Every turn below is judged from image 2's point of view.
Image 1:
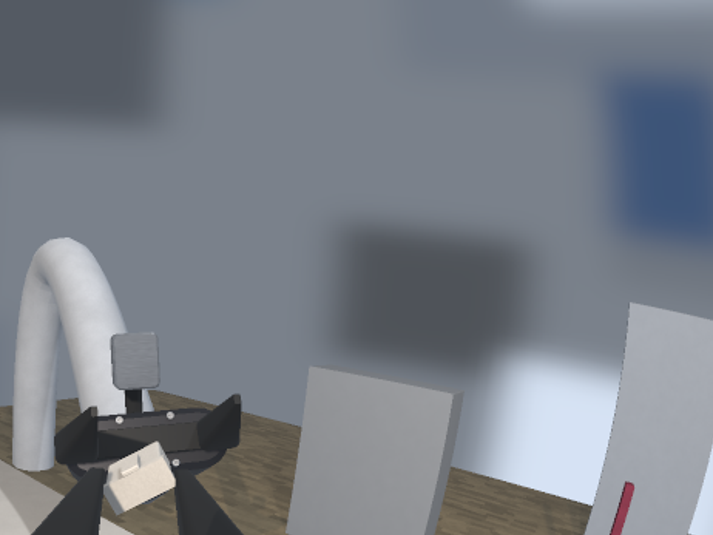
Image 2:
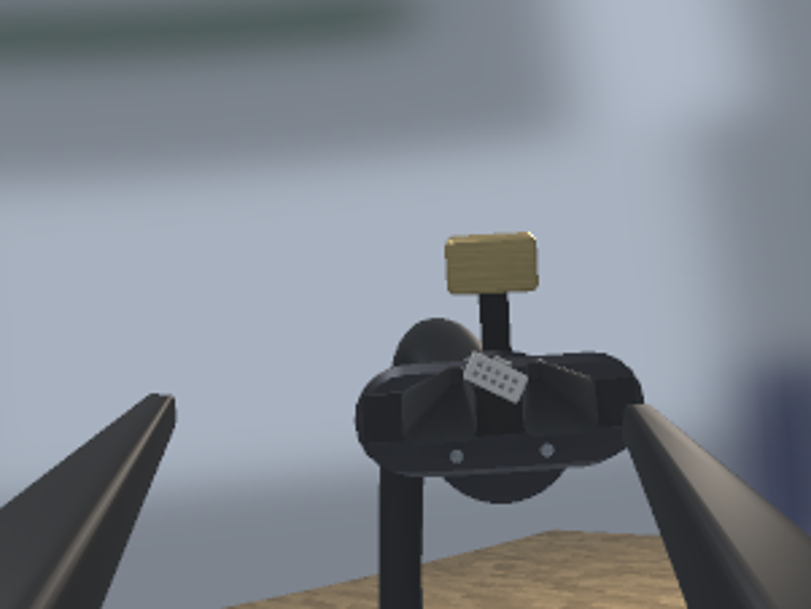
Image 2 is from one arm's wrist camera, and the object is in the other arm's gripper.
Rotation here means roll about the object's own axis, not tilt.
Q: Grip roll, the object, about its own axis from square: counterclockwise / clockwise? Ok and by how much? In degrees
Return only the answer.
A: clockwise, 29°
